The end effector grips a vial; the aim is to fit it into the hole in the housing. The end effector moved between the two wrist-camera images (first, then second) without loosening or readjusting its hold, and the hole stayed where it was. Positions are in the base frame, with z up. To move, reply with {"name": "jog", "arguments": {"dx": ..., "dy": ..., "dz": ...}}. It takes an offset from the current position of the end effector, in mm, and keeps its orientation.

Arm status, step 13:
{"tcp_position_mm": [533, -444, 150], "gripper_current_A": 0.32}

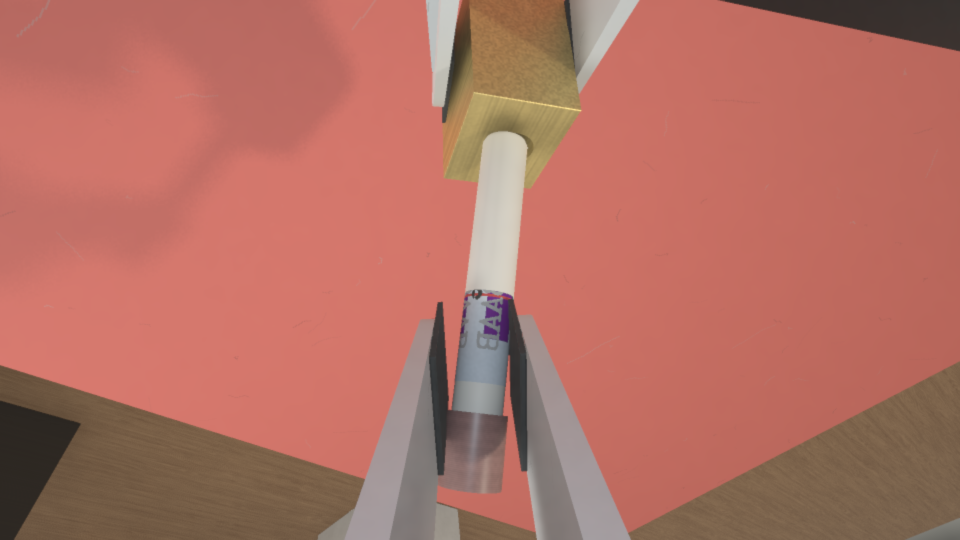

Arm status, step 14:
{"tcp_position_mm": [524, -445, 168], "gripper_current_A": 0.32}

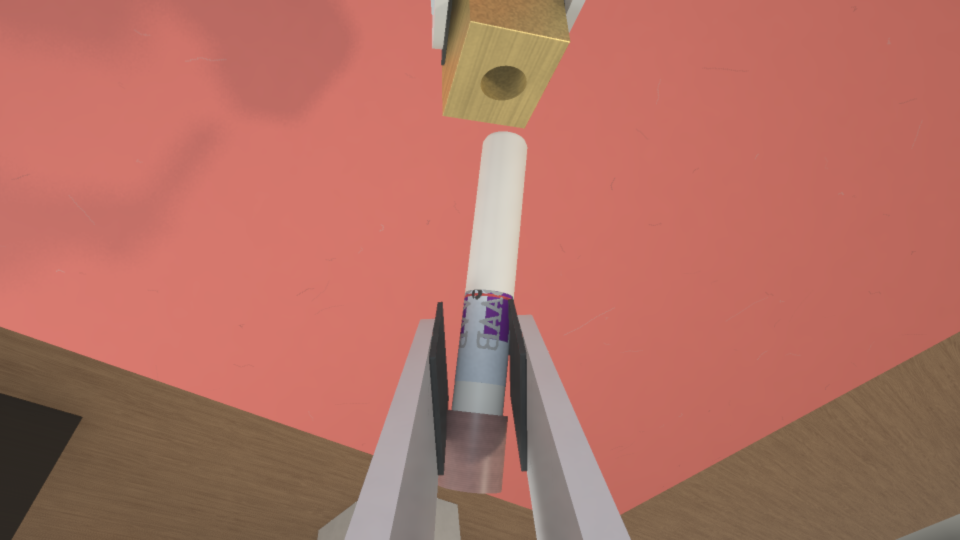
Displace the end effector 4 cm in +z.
{"name": "jog", "arguments": {"dx": 0, "dy": 0, "dz": 40}}
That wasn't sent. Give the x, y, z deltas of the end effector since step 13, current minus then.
[-9, -1, 18]
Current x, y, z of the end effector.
[524, -445, 168]
